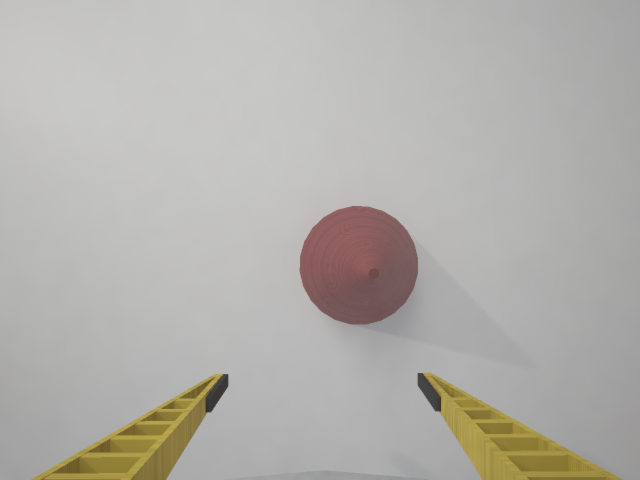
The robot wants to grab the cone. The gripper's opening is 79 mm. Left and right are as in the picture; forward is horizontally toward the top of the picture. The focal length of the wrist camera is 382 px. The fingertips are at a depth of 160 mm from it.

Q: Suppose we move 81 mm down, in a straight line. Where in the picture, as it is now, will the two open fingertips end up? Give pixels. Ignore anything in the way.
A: [259, 334] and [385, 333]

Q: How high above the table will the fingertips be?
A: -16 mm

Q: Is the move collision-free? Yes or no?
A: No

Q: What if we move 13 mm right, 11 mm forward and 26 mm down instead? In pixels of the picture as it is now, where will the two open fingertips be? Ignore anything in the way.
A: [268, 338] and [431, 337]

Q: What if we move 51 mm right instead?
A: [350, 380] and [539, 379]
